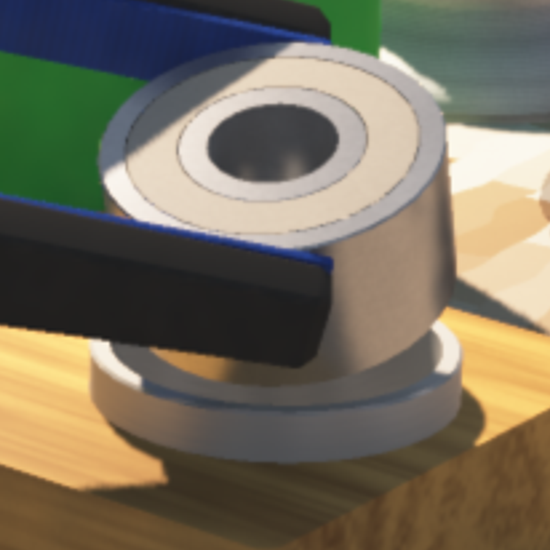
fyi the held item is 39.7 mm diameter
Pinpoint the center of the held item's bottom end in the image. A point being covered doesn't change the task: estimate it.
(288, 276)

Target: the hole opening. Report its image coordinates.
(277, 343)

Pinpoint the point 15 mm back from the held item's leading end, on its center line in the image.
(276, 174)

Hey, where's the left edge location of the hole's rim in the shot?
(109, 337)

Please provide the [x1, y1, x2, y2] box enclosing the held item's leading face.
[119, 174, 456, 385]

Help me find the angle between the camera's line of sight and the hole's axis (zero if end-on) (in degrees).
69 deg

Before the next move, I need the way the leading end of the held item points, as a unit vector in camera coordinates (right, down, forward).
[0.01, 0.72, 0.69]

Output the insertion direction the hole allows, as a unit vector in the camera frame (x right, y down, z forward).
[-0.07, 0.91, 0.40]

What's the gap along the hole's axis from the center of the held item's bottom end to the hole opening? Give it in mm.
10 mm

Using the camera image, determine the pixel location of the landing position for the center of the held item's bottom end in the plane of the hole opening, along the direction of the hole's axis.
(286, 355)

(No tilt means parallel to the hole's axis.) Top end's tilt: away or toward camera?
toward

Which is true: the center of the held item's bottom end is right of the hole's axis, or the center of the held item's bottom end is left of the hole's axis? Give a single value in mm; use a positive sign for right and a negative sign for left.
1

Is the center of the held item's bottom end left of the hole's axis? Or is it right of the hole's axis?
Right

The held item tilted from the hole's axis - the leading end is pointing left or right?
Right

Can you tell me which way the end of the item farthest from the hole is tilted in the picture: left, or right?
Left

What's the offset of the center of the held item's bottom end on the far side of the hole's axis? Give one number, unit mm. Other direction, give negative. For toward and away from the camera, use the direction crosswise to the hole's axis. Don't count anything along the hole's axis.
-4

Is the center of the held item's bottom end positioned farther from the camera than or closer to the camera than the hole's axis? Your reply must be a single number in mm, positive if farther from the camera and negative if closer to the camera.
-4
